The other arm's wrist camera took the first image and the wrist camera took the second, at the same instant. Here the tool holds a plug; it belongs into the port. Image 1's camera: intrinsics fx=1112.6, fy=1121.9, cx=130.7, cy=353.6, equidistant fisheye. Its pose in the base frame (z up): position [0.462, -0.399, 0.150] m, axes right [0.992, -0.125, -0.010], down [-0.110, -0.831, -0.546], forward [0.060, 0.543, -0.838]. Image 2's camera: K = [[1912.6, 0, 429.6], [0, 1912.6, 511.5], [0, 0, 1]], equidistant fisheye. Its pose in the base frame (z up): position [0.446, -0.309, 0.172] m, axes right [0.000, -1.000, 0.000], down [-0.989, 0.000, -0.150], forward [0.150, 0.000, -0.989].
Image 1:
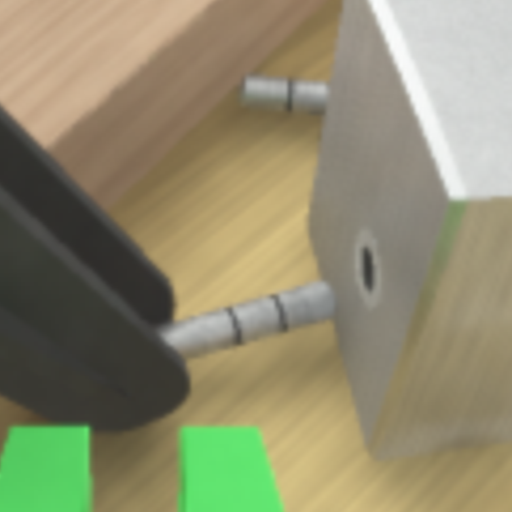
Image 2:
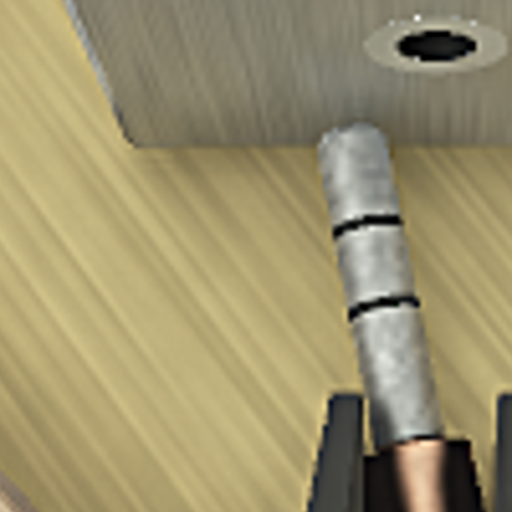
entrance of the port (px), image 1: [367, 269]
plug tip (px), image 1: [330, 298]
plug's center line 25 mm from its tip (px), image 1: [182, 340]
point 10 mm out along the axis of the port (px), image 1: [299, 275]
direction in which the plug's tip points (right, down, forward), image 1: [0.95, -0.27, 0.16]
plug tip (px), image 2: [349, 133]
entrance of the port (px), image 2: [436, 46]
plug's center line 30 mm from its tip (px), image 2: [412, 454]
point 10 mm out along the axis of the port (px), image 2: [436, 160]
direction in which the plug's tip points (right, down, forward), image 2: [-0.19, -0.97, 0.14]
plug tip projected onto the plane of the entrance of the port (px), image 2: [349, 120]
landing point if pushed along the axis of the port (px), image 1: [338, 297]
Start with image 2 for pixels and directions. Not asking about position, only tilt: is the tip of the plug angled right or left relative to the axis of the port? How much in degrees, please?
left, 11°
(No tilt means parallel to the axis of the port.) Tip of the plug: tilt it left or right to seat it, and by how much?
Right by 11°
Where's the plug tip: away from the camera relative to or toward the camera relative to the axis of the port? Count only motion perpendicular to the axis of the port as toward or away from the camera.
away
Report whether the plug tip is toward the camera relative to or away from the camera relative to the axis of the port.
away
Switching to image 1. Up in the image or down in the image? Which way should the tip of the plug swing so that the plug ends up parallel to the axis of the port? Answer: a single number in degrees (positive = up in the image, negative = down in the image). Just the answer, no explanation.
-9
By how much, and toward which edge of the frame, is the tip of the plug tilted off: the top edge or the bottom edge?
9° toward the top edge
